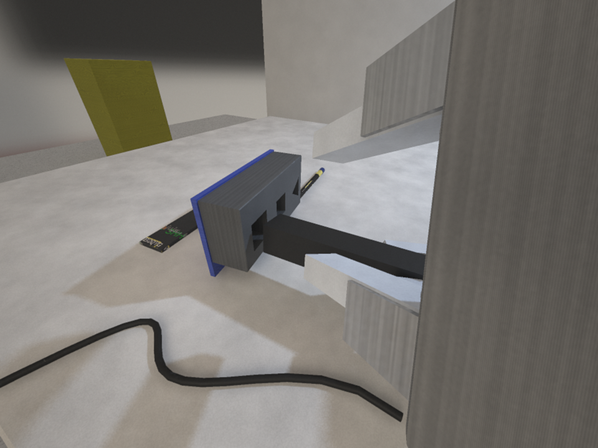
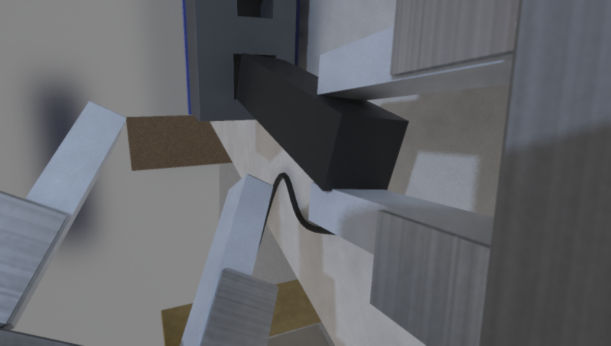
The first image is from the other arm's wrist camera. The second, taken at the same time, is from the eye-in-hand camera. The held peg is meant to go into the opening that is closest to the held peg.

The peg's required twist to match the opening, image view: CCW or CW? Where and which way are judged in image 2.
CCW
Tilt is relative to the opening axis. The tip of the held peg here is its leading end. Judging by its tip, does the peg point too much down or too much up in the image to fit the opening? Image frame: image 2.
up
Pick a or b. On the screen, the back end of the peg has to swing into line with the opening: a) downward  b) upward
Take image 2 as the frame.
b
